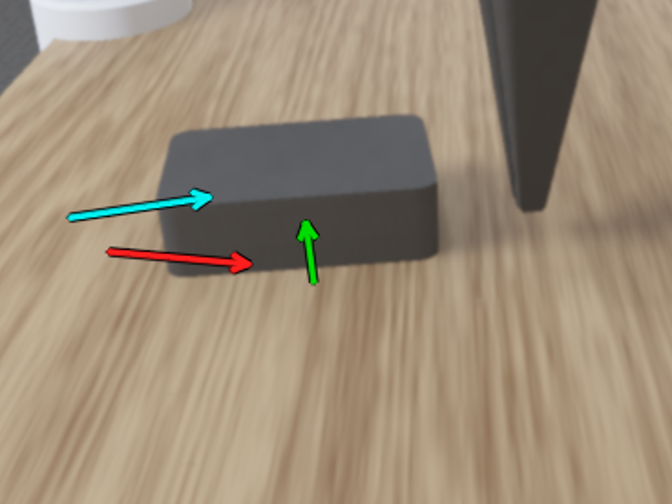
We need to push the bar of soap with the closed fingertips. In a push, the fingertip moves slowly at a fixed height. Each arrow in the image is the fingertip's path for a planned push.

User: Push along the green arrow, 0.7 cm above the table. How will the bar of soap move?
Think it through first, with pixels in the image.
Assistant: The push goes from (313, 281) to (305, 223).
In the image, it goes mostly up.
The center of mass is at (299, 191). Projected to the push's height, it's at (301, 208).
The push's line passes through the center of mass.
Pushing up, through the center of mass, slides it with almost no turn.
Answer: It slides along with almost no turn.
